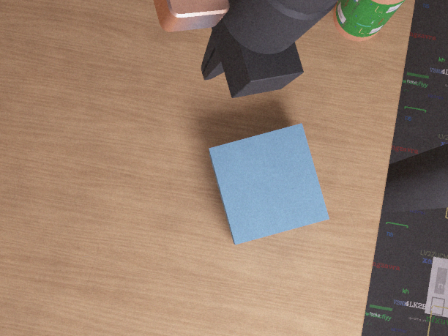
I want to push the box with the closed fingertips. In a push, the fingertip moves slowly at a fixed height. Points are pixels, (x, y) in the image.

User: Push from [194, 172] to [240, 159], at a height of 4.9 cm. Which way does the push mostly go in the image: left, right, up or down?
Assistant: right

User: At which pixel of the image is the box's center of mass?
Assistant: [266, 185]

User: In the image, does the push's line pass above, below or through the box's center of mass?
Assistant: Above it

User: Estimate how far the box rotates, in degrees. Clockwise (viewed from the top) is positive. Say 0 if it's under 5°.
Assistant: 17
